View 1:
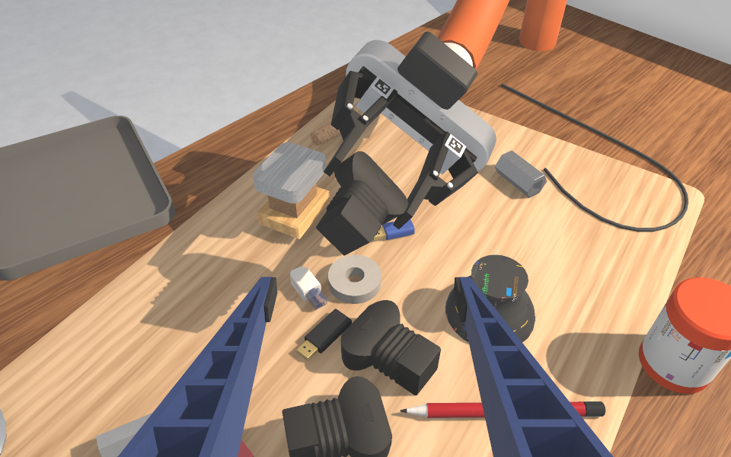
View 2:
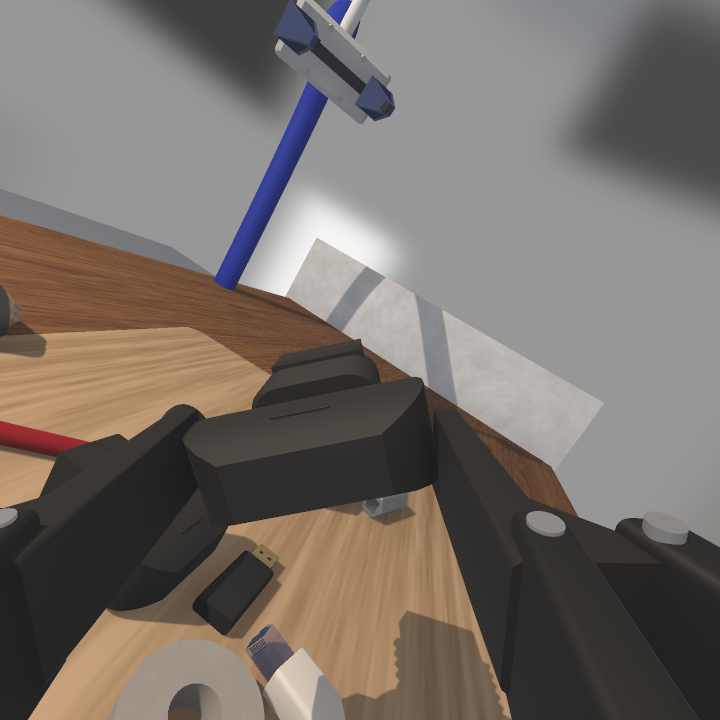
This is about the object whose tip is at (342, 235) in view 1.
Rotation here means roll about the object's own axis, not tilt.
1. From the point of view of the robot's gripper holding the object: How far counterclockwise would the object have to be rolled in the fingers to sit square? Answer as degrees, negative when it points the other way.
-12
